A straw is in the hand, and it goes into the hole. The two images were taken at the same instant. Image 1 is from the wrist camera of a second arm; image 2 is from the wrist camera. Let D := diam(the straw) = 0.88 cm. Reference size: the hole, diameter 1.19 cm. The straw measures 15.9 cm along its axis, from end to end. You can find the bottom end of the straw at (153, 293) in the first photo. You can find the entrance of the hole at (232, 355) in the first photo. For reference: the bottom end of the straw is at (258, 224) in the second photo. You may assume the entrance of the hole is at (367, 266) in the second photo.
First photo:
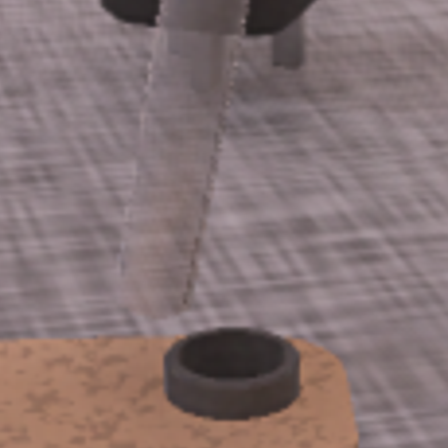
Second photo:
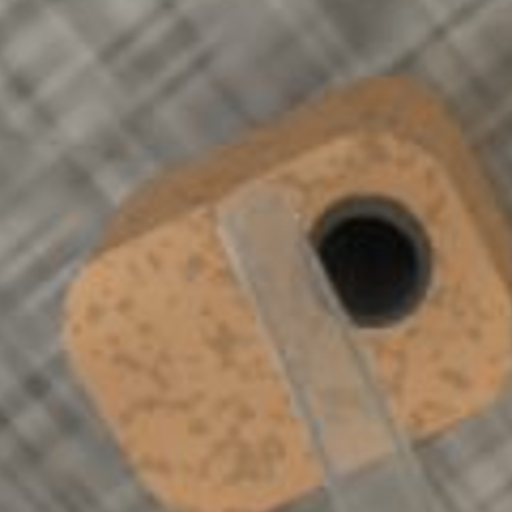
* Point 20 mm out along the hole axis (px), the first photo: (231, 183)
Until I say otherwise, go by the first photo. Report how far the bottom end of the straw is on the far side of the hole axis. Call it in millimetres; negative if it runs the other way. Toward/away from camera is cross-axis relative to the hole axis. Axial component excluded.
10
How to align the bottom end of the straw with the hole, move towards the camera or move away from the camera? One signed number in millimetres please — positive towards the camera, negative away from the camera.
10
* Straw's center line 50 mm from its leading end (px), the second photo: (346, 417)
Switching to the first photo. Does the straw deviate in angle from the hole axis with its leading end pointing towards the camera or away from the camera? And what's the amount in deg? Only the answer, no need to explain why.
Away, 14°
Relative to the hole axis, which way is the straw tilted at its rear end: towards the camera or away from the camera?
Towards
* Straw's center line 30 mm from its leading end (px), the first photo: (192, 69)
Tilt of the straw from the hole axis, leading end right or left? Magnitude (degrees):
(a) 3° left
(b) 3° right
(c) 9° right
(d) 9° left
d
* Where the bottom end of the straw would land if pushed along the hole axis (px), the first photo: (153, 316)
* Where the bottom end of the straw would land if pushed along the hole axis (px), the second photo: (260, 218)
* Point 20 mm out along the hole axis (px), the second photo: (359, 313)
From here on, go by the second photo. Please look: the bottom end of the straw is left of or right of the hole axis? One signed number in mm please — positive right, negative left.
-12
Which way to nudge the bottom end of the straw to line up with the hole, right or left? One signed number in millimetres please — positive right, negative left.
12
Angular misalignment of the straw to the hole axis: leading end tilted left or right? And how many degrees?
Left, 14°
